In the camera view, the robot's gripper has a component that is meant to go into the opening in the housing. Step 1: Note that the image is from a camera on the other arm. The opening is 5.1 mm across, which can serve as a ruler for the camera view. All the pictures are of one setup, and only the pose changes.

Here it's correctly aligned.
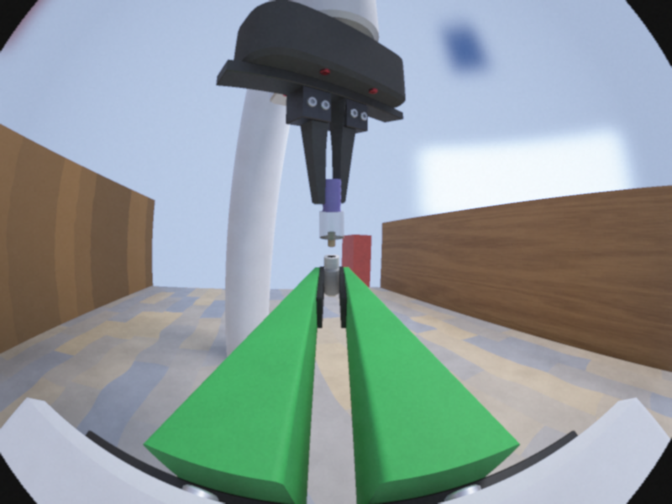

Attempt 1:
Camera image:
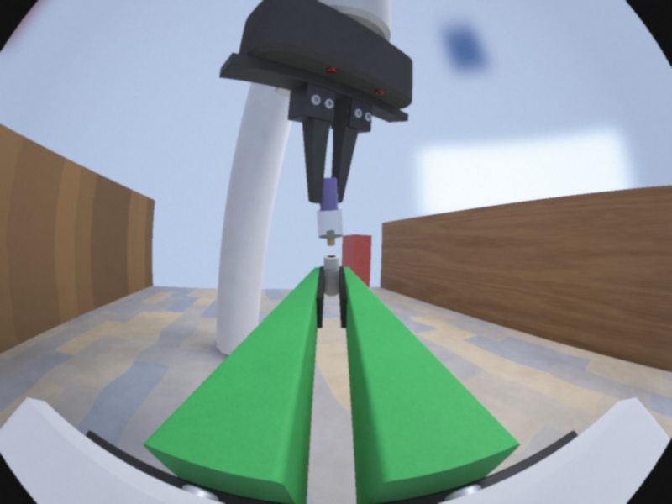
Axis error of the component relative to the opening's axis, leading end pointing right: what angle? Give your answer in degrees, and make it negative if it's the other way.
3
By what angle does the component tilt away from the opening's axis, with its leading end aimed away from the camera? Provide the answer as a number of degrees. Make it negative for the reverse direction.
-1
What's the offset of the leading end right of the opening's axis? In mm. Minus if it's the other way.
-0.1
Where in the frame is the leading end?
(331, 245)
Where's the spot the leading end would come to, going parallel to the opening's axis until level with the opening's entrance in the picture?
(331, 256)

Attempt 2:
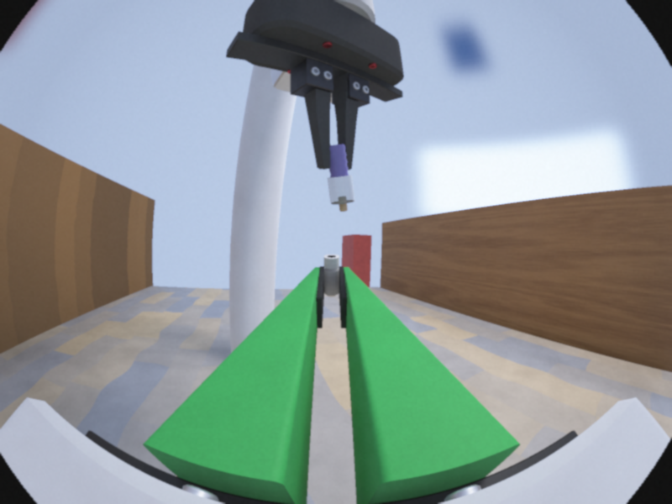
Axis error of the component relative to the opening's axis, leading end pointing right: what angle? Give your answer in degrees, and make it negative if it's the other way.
7
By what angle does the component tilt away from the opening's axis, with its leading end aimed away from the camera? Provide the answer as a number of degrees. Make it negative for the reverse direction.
5
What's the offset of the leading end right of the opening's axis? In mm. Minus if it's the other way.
6.7
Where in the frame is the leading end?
(343, 210)
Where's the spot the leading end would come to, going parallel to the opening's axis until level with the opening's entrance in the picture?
(343, 254)

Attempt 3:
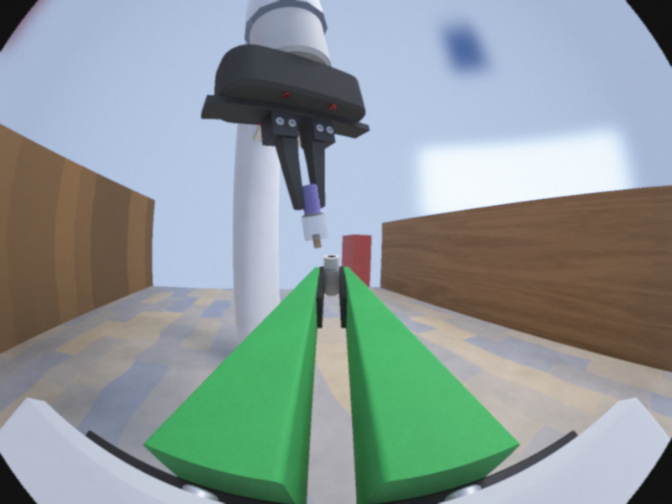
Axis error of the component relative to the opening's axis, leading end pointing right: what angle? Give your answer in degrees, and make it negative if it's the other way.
9
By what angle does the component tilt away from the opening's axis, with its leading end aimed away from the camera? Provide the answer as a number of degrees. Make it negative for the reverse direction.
-13
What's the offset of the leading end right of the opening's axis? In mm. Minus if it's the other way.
-7.8
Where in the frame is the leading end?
(318, 248)
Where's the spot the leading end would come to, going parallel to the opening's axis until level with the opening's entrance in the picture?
(318, 253)

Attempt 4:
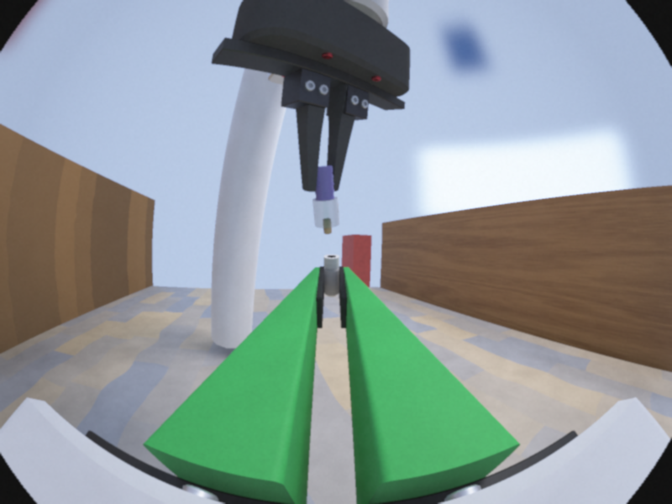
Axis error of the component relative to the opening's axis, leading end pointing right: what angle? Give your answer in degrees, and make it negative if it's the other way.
4
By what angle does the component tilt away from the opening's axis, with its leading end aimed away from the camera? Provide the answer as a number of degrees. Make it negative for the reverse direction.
9
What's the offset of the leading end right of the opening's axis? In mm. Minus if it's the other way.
-2.0
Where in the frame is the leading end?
(327, 233)
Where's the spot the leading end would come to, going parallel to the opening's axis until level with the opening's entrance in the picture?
(328, 255)

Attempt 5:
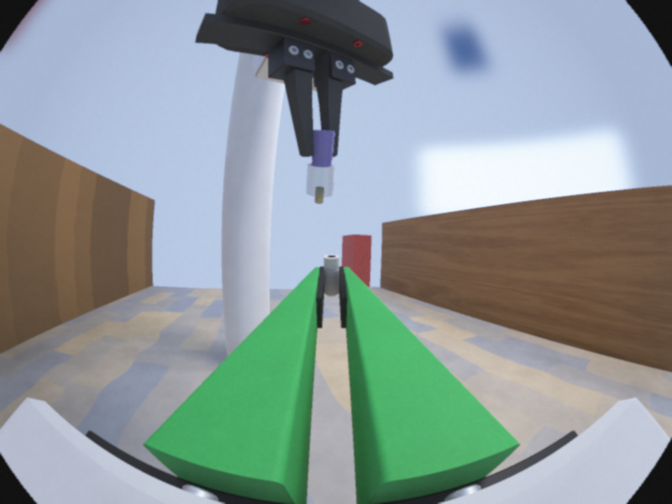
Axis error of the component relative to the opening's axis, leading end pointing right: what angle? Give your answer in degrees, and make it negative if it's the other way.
-4
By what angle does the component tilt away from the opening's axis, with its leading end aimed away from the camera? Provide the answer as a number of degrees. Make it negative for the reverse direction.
15
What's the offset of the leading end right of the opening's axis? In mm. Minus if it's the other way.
-6.7
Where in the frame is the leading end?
(318, 202)
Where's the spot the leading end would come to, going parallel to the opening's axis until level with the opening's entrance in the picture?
(319, 259)

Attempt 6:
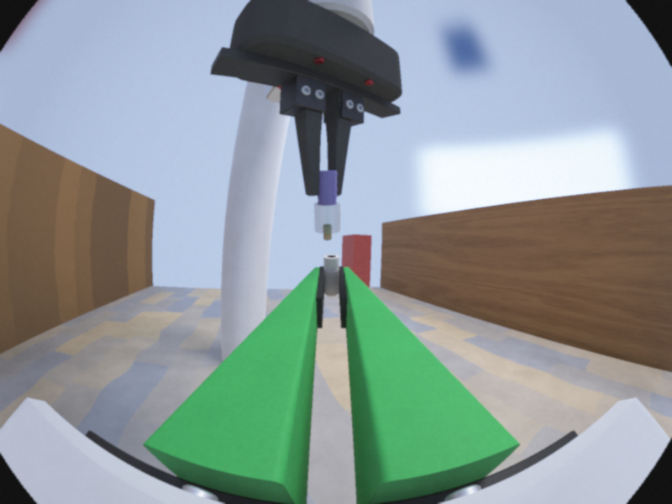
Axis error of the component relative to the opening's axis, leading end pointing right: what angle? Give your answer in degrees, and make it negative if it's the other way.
0
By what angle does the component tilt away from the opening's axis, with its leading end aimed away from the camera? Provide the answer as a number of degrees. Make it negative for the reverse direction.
5
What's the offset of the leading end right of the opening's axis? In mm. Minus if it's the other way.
-2.3
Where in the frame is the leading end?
(327, 239)
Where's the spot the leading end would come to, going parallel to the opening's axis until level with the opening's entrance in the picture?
(327, 257)

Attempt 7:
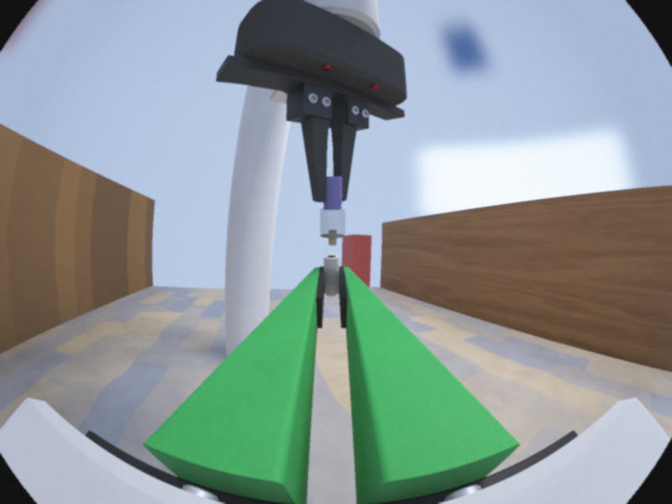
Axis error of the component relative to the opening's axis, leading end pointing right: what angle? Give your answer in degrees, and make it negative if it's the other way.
0
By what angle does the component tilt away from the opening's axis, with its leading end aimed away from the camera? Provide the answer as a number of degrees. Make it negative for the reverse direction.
0
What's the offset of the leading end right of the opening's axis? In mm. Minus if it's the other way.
0.5
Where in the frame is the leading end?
(332, 244)
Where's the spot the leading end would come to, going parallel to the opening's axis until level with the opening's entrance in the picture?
(332, 257)
